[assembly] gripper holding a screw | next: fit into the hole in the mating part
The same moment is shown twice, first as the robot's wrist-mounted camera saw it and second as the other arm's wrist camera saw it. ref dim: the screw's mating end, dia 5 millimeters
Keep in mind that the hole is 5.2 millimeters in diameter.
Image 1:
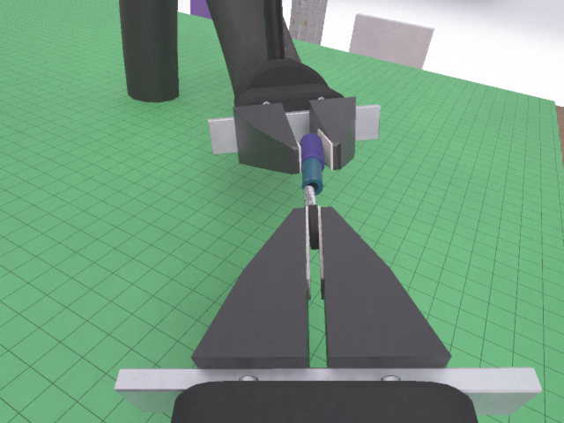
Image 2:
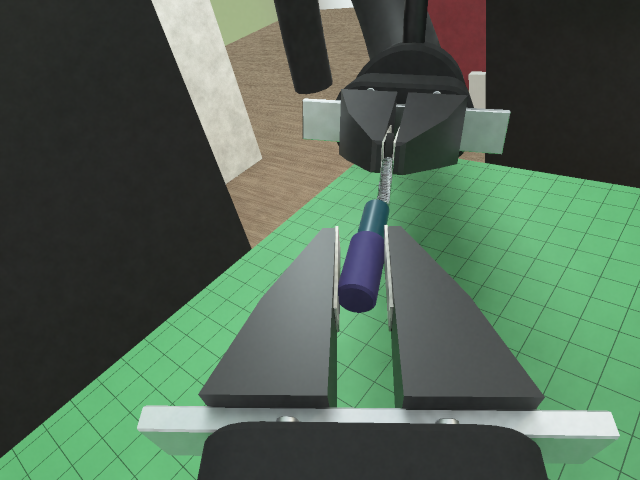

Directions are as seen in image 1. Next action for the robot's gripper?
Swing the screw's back end 3 degrees left and 7 degrees to the far side, pivoting on its leading end. Move the screw 1.8 mm right. Then slide it straight in.
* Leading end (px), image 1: [308, 190]
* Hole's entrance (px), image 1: [312, 187]
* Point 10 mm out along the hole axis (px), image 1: [313, 199]
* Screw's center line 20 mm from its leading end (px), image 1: [311, 211]
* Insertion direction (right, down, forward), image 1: [0.05, -0.57, 0.82]
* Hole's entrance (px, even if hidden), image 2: [376, 209]
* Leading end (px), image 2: [382, 205]
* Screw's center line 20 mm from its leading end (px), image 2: [386, 171]
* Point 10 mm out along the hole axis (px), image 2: [380, 193]
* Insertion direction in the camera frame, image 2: [-0.23, 0.65, -0.73]
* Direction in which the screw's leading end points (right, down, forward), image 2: [-0.18, 0.74, -0.65]
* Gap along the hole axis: 2.6 mm
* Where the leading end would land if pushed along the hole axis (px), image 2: [381, 209]
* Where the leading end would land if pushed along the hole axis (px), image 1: [308, 187]
